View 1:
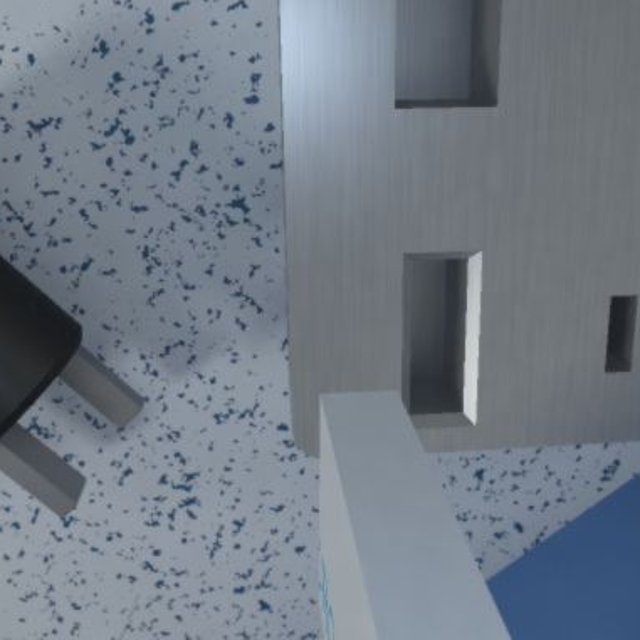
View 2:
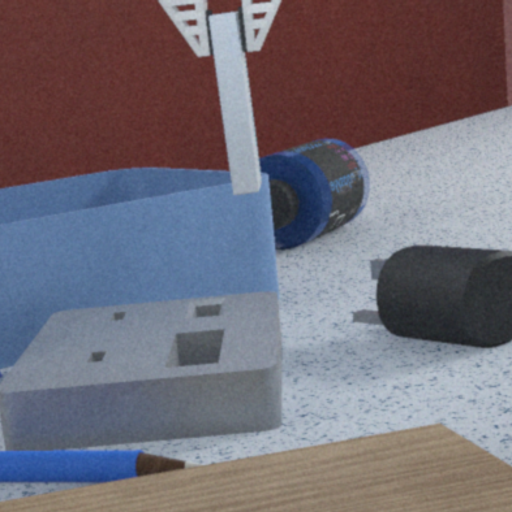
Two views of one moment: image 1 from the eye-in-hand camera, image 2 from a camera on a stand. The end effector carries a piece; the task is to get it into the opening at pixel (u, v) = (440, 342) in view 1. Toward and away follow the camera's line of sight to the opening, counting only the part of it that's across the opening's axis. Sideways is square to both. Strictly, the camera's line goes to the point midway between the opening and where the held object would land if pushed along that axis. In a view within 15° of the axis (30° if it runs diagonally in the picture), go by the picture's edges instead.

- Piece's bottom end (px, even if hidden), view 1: (356, 498)
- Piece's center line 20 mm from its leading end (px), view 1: (385, 609)
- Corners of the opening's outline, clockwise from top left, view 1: (413, 263), (471, 261), (465, 417), (411, 420)
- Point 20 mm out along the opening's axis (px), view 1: (468, 390)
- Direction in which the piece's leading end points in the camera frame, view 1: [-0.12, -0.25, 0.96]
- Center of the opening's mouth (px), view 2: (206, 307)
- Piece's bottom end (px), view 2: (248, 188)
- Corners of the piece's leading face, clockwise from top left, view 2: (238, 185), (260, 183), (257, 192), (234, 195)
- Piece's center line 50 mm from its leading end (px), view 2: (229, 55)
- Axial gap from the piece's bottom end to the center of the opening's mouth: 44.2 mm
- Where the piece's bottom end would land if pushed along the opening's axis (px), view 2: (259, 301)
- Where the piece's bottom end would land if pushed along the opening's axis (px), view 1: (328, 359)
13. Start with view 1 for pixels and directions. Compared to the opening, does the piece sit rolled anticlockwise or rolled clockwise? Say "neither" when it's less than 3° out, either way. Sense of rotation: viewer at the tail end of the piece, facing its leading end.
neither
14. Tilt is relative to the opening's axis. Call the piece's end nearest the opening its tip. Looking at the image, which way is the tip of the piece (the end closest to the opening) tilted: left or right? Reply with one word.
left
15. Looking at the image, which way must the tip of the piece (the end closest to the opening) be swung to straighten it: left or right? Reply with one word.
right
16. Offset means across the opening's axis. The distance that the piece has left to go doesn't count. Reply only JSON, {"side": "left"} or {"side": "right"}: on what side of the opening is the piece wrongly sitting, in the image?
{"side": "left"}
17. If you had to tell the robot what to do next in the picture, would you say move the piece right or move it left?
I'd say move it right.
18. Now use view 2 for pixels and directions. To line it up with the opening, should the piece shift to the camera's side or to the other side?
the camera's side
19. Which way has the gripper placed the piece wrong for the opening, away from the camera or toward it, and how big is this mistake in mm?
Away from the camera, 1.2 mm.
